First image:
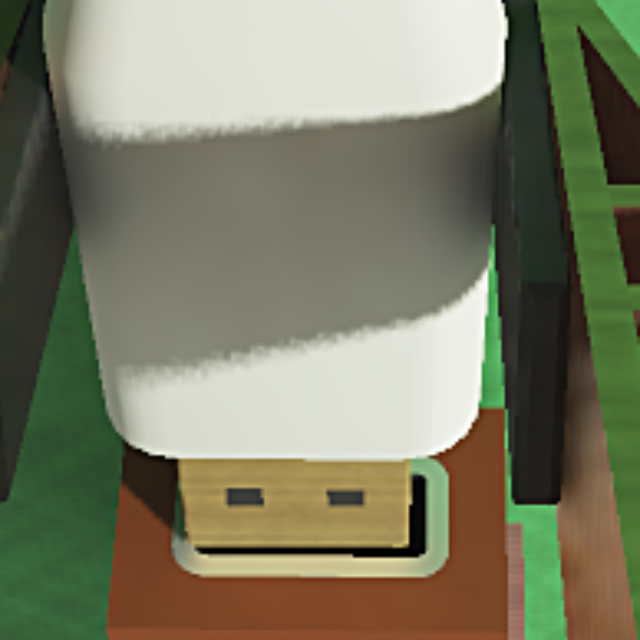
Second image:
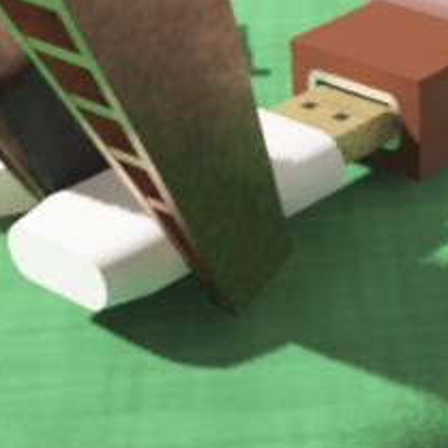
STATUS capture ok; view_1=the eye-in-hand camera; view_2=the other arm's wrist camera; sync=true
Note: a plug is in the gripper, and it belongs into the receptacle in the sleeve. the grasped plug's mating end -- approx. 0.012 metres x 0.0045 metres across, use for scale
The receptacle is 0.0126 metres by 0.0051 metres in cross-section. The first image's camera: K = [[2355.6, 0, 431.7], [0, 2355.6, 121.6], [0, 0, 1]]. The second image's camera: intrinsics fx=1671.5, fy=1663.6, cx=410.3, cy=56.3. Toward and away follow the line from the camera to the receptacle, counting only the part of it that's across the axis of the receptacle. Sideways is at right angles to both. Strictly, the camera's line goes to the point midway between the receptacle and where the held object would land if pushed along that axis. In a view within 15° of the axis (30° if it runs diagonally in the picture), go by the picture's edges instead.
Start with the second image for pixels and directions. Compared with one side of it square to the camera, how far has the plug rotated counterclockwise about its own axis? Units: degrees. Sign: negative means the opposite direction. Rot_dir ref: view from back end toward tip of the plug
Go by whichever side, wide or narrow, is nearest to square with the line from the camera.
-35
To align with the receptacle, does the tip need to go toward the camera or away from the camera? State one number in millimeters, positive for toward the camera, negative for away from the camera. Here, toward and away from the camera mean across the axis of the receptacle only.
-0.5
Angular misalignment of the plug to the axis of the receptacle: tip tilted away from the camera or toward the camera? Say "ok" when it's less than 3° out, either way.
ok
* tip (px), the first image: (299, 511)
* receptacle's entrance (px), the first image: (312, 514)
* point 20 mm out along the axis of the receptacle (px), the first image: (301, 314)
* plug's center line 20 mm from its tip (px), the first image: (289, 310)
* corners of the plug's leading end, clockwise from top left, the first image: (191, 474), (408, 475), (408, 549), (186, 547)
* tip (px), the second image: (356, 111)
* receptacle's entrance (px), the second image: (353, 109)
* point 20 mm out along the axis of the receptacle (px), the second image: (240, 168)
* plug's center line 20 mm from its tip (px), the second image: (242, 170)
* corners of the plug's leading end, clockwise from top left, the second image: (320, 83), (392, 107), (393, 140), (322, 115)
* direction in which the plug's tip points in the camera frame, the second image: [0.64, -0.32, 0.69]
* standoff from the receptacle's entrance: 0.2 mm
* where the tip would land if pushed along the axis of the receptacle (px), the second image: (357, 111)
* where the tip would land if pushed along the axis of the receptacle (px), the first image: (299, 513)
